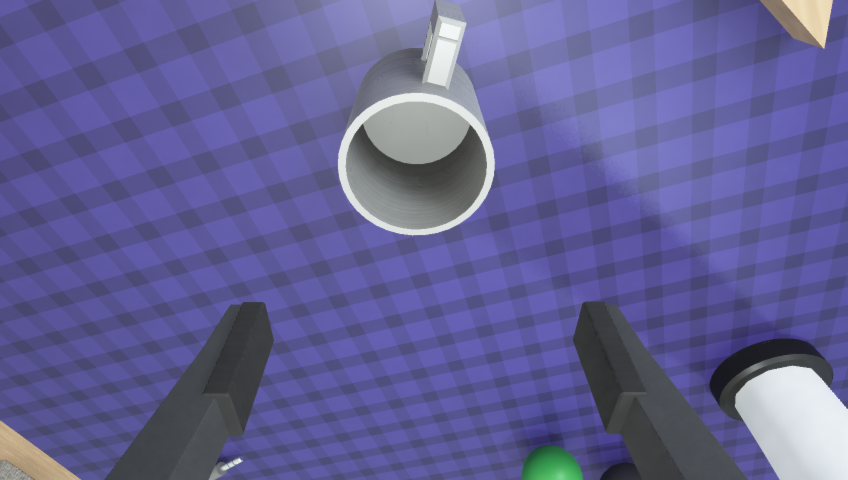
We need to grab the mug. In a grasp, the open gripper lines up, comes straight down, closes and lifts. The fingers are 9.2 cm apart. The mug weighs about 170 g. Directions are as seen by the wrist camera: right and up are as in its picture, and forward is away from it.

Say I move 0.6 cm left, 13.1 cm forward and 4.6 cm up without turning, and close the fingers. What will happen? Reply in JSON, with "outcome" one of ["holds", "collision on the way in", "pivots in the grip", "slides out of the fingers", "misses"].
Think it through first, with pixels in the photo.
Open fingertips: (333, 202) and (494, 202)
Their height above the table: 3.7 cm
Way in: clear.
The fingers overlap it by 4.0 cm from their tips.
They meet a corner or a slope.
That's too steep for friction to hold.
Answer: {"outcome": "slides out of the fingers"}

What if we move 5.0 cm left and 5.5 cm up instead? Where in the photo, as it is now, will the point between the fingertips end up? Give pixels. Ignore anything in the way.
(256, 137)

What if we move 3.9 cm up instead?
(424, 191)

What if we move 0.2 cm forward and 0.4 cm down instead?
(424, 332)

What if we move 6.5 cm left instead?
(207, 321)

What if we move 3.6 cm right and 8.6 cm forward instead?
(498, 290)

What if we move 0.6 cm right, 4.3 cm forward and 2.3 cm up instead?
(440, 244)
